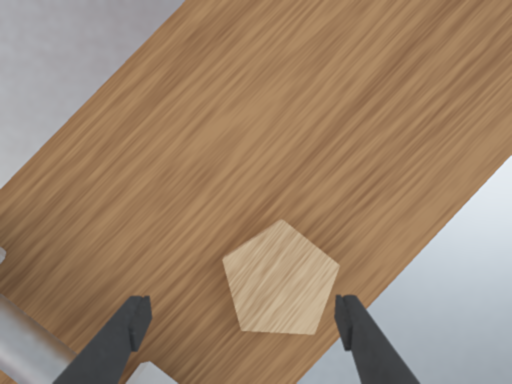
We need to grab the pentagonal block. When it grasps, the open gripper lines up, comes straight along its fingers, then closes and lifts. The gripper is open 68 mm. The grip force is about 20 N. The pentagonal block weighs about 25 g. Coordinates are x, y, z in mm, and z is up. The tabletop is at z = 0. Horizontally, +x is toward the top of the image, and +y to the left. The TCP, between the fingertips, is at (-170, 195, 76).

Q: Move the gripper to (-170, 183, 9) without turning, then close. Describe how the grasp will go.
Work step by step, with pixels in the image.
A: Open fingertips: (209, 273) and (331, 272)
Their height above the table: 9 mm
Way in: a finger hits the pentagonal block at (334, 278).
Answer: A finger hits the pentagonal block on the way in.

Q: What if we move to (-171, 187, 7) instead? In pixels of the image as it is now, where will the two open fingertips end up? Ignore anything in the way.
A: (203, 274) and (323, 273)

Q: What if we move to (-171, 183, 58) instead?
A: (194, 296) and (355, 296)
